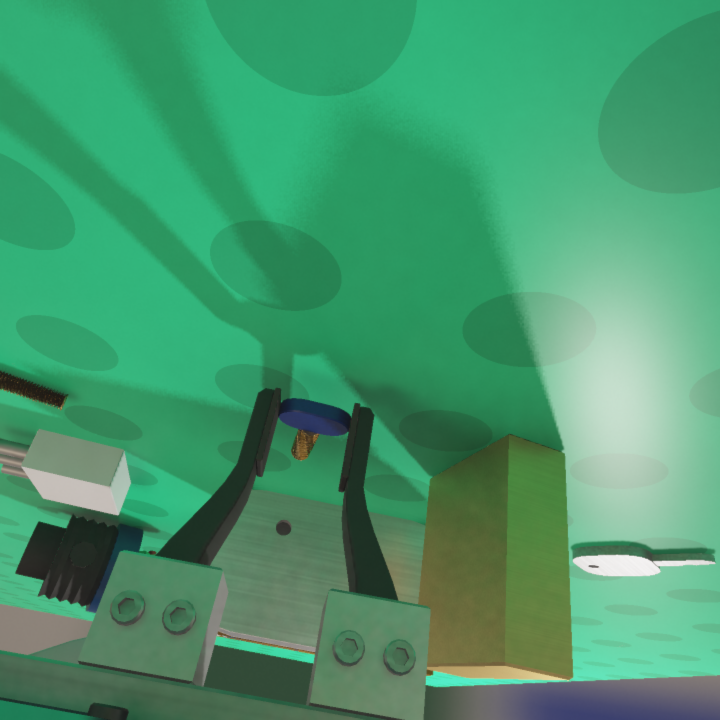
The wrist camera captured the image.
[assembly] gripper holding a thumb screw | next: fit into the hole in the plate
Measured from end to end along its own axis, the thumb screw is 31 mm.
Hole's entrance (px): (283, 527)
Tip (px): (300, 451)
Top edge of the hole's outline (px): (284, 519)
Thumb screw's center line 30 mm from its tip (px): (317, 411)
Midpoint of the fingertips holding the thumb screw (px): (316, 404)
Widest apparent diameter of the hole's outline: 16 px
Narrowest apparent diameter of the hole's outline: 16 px
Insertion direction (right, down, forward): [-0.17, 0.50, 0.85]
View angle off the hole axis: 14 degrees
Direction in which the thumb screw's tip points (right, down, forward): [-0.21, 0.42, 0.88]
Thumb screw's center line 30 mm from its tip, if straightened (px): (311, 398)
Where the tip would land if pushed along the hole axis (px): (286, 518)
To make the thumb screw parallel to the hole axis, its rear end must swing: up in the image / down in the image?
Up
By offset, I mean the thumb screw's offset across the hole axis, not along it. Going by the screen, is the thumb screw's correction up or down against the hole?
The correction is down on the screen.
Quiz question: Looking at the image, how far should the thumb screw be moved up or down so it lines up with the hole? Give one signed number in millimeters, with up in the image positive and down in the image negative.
-3 mm
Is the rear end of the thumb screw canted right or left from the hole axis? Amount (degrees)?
Right, 3 degrees
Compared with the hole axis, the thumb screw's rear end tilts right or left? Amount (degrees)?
Right, 3 degrees
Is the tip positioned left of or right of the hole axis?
Right
